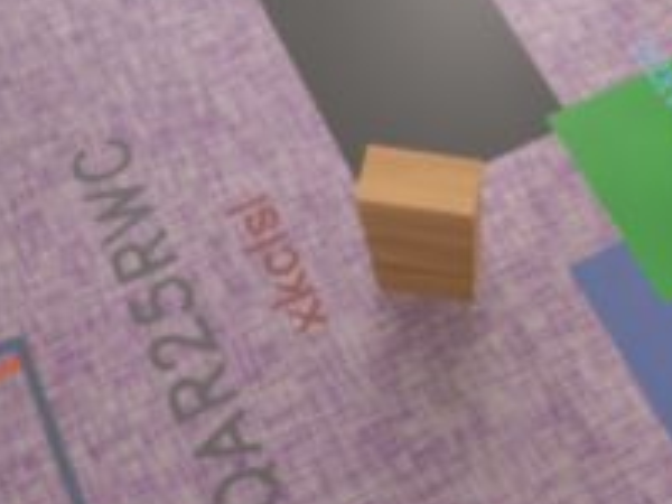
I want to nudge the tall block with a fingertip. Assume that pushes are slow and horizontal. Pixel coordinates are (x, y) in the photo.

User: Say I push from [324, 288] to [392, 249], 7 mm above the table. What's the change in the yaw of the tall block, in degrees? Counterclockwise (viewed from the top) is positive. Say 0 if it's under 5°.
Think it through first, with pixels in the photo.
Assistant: In the photo, it goes mostly right.
The center of mass is at [425, 230]. Projected to the push's height, it's at [429, 264].
The push's line passes above the center of mass.
Pushing right, above the center of mass, turns it clockwise.
Answer: -18
